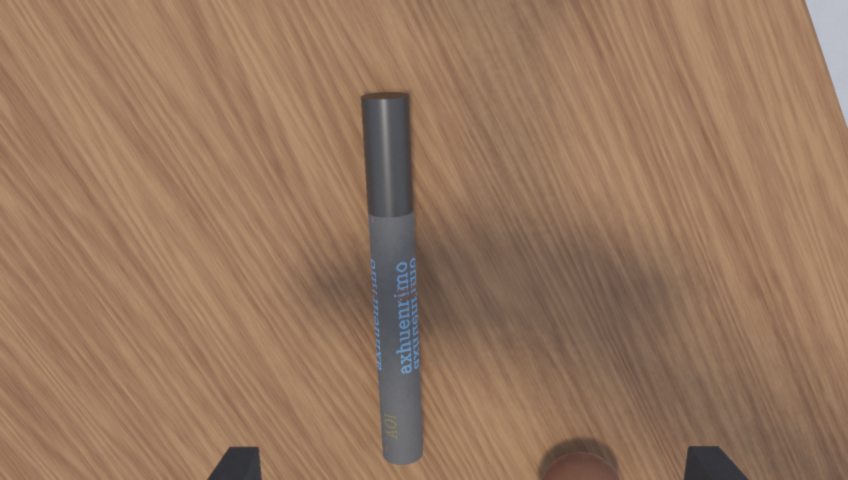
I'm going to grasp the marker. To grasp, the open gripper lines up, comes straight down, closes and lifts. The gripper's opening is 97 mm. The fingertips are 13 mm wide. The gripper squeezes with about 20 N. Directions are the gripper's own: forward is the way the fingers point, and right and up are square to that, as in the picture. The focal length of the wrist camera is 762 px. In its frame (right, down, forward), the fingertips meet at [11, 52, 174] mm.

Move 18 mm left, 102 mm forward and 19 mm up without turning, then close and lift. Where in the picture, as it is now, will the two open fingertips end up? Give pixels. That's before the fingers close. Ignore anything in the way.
[266, 239] and [547, 238]

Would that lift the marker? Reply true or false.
false

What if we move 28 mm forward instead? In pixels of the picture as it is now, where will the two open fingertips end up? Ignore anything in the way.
[282, 401] and [651, 400]

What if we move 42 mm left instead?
[76, 467] and [500, 467]

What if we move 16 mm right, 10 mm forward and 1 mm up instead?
[334, 437] and [736, 436]

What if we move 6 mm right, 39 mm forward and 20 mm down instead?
[314, 440] and [653, 440]

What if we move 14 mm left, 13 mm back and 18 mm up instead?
[170, 434] and [645, 433]
